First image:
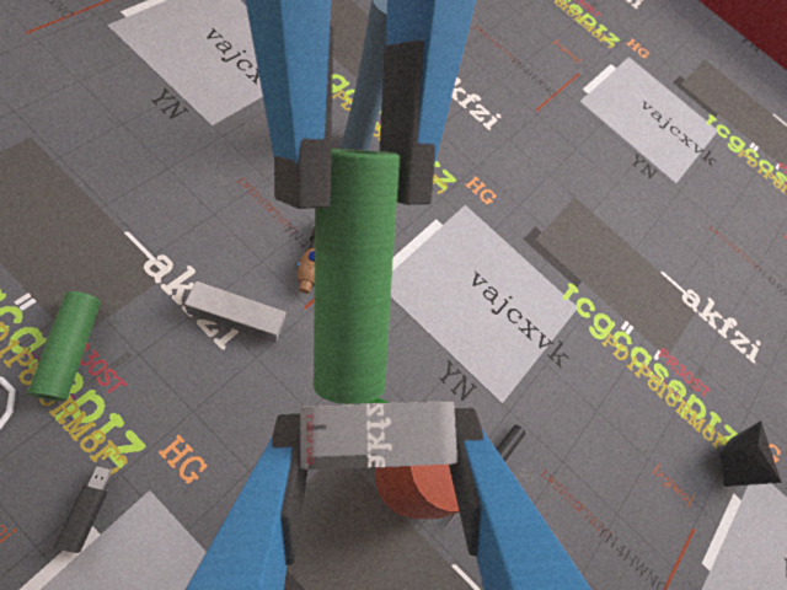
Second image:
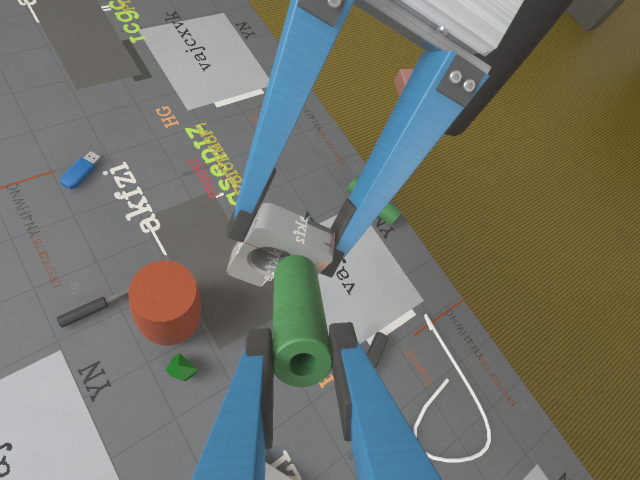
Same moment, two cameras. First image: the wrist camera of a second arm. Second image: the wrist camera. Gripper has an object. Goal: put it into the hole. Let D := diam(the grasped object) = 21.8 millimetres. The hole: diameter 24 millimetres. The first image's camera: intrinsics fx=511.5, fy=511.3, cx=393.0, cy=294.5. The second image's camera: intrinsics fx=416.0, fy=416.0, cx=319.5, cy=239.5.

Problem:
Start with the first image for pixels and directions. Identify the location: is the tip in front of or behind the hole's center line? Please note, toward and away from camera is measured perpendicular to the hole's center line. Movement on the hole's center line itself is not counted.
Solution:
In front
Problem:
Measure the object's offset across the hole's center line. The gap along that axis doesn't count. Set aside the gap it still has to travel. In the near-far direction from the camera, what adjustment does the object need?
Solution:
Move it farther from the camera.
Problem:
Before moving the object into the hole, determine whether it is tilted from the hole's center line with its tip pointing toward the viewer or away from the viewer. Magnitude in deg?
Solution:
Away, 30.3°
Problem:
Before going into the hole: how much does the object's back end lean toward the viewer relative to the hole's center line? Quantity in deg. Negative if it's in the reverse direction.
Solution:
30.3
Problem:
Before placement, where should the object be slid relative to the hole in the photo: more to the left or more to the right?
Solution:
It should be slid more to the right.
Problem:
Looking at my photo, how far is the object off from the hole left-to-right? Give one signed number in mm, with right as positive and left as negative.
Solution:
-11.3 mm
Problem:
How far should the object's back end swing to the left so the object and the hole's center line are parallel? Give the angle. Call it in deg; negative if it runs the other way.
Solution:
3.6
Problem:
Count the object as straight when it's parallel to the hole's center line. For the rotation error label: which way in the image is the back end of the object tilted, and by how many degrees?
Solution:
Right, 3.6°
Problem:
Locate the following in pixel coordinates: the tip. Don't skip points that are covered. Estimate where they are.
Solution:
(349, 385)
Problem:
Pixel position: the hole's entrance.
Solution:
(386, 403)
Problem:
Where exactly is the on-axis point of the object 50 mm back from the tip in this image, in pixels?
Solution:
(355, 222)
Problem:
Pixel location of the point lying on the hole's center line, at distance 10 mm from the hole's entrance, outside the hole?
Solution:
(385, 371)
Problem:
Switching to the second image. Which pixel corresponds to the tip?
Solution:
(295, 274)
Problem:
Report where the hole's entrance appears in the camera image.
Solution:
(272, 262)
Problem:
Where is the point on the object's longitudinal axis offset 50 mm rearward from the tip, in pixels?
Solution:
(300, 333)
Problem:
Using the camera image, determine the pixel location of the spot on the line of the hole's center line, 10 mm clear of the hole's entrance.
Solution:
(269, 279)
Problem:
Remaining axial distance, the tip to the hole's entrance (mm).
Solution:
5.7 mm
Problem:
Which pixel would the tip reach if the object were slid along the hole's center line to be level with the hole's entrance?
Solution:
(297, 265)
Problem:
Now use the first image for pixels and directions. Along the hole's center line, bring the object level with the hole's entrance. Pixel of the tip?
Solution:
(349, 404)
